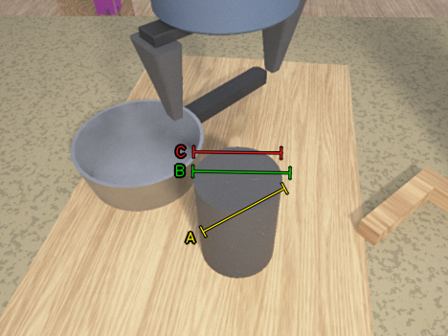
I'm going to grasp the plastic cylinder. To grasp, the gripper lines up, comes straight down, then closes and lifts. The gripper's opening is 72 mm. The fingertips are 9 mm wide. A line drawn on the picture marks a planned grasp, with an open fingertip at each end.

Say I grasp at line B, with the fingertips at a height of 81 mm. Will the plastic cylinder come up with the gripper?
Yes
